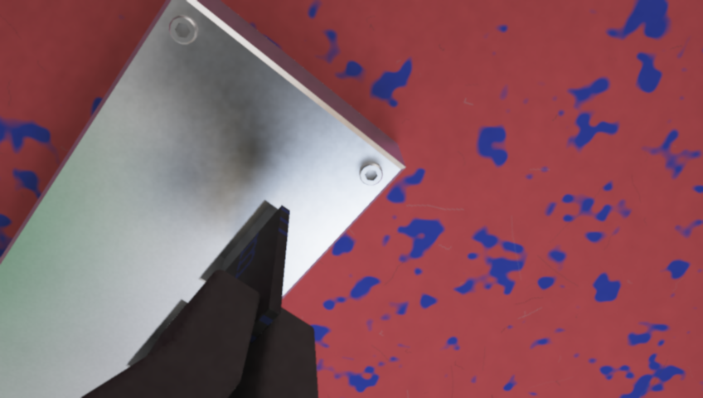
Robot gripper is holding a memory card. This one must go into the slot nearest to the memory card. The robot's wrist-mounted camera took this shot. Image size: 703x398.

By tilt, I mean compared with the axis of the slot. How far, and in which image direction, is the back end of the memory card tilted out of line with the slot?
2° to the right
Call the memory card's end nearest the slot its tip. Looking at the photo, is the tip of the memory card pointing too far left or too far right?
It's pointing too far left.
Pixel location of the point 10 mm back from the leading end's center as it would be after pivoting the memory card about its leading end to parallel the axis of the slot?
(244, 274)
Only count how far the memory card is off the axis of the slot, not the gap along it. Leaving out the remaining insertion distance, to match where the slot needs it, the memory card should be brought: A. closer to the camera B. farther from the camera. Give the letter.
B
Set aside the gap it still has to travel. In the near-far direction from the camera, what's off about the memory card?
It's too near the camera.
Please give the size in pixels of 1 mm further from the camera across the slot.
3.7
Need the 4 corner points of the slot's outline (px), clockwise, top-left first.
(264, 201), (280, 211), (214, 287), (199, 278)
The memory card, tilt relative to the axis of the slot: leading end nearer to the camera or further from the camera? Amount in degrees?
1° nearer
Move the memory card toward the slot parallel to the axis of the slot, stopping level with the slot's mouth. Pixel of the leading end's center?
(257, 224)
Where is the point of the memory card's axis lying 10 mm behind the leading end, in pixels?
(245, 275)
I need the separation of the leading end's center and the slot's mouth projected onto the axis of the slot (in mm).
10.0
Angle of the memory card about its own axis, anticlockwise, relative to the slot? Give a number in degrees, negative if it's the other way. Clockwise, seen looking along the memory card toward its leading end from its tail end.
0
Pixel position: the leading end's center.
(251, 247)
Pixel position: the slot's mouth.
(238, 246)
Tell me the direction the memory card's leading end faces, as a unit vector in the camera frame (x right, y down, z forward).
[-0.06, -0.46, 0.89]
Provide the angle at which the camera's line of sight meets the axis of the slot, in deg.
32
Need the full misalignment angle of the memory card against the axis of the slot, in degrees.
2
